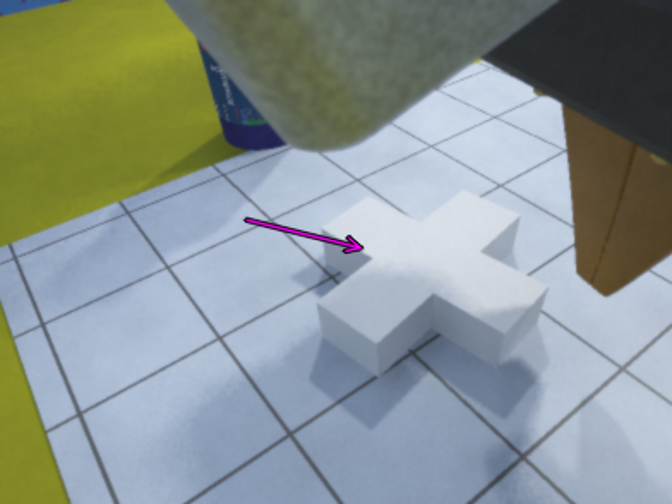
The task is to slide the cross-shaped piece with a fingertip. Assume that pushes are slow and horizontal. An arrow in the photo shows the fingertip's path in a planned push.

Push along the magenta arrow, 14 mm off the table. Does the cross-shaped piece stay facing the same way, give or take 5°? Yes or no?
Yes

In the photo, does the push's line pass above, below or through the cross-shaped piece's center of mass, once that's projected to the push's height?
Through it
